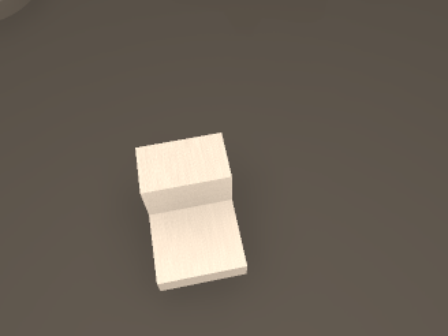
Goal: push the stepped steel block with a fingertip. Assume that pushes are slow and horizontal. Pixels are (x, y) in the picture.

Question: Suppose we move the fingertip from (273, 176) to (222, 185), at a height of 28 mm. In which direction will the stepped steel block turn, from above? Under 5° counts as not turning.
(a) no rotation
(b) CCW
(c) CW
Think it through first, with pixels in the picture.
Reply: In the picture, it goes mostly left.
The center of mass is at (189, 200). Projected to the push's height, it's at (188, 193).
The push's line passes through the center of mass.
Pushing left, through the center of mass, slides it with almost no turn.
Answer: a
